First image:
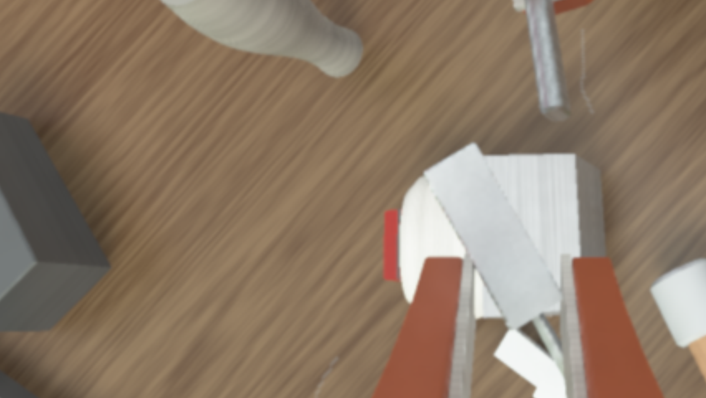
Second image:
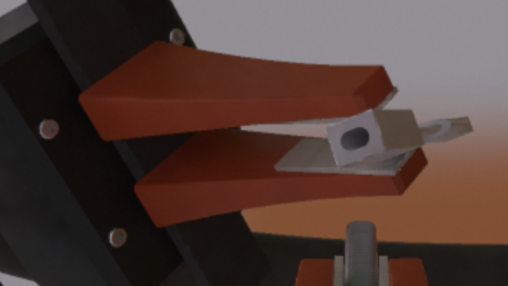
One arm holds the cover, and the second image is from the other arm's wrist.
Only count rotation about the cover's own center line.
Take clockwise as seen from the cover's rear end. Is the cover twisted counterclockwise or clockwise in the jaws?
clockwise
